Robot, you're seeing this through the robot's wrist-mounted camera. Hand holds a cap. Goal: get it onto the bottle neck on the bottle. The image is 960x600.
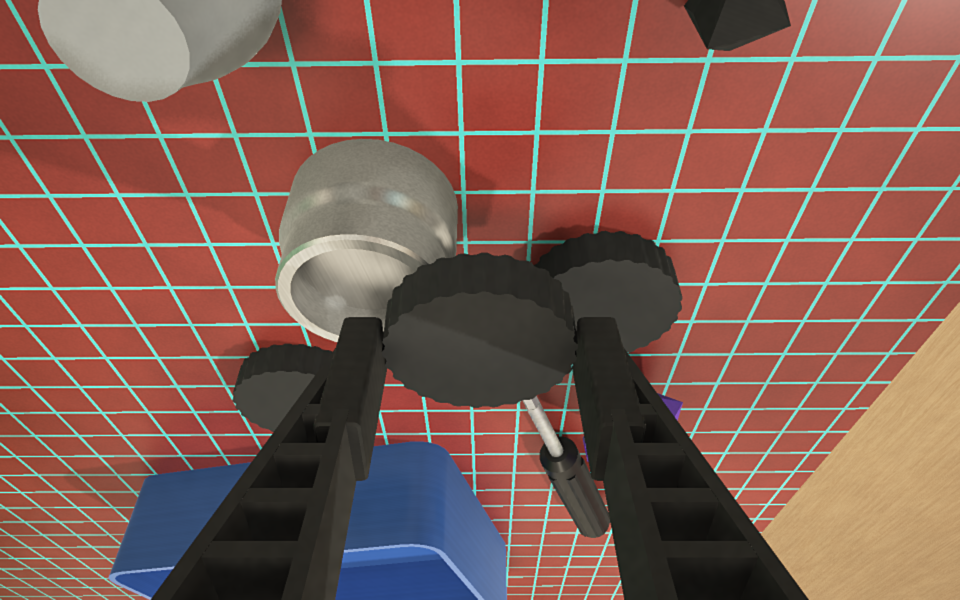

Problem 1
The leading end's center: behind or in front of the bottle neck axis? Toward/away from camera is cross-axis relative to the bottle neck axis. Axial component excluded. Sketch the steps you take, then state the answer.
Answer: Leading end at [479, 318], bottle neck at [361, 298]
Gap along the axis ≈ 1.4 mm
Pushed straight on, it lands at [479, 314]
Its miss has a component of 6.4 px away from the viewer
Scale that way ≈ 2.74 px/mm
Offset = 6.4 / 2.74 = 2.3 mm
So: behind
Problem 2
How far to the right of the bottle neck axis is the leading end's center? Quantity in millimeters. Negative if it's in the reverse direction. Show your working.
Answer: Leading end at [479, 318], bottle neck at [361, 298]
Gap along the axis ≈ 1.4 mm
Pushed straight on, it lands at [479, 314]
Its miss has a component of 119.7 px to the right
Scale that way ≈ 4.26 px/mm
Offset = 119.7 / 4.26 = 28.1 mm
So: 28.1
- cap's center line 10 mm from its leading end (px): [479, 352]
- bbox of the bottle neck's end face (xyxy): [278, 239, 441, 346]
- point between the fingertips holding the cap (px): [479, 344]
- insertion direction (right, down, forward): [0.00, -0.76, 0.65]
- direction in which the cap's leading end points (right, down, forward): [0.00, -0.76, 0.65]
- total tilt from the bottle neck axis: 0°
